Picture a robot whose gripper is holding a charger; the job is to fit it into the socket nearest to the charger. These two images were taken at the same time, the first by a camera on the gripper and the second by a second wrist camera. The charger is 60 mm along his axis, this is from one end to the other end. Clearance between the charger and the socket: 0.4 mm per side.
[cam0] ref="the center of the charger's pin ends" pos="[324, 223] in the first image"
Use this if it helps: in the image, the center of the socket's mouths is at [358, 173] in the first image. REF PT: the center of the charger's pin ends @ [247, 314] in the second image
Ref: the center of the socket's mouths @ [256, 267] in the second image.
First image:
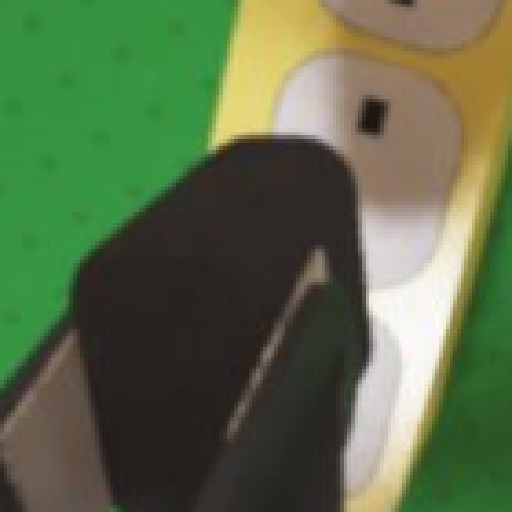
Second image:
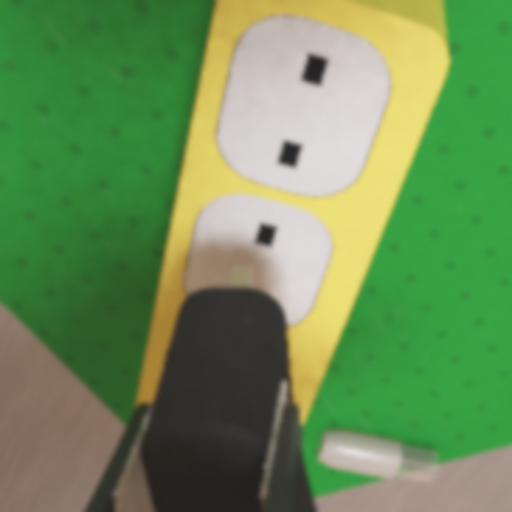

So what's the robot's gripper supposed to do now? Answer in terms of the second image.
Tilt the charger's rear end 5° away from the camera, pivoting on its tip. Roll it 18° clockwise, as seen from its rear end. Shift the charger 3.3 mm away from the camera. Then slide it straight in.

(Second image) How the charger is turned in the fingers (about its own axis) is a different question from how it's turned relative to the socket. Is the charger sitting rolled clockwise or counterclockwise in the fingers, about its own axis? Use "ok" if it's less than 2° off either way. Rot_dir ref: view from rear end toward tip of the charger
ok
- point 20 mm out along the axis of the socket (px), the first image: [328, 202]
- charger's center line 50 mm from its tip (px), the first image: [212, 370]
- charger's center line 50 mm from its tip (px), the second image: [219, 471]
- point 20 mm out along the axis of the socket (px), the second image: [247, 320]
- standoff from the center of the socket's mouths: 21.3 mm
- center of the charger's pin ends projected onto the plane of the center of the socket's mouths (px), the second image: [257, 257]
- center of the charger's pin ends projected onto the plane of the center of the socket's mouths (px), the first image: [357, 191]

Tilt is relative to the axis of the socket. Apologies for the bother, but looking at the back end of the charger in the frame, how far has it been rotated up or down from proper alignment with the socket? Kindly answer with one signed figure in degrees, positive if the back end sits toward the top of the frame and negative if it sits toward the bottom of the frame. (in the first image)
-5°

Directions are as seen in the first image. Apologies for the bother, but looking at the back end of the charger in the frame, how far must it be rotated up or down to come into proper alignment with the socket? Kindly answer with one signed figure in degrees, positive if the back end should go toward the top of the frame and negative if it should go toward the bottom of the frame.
+5°
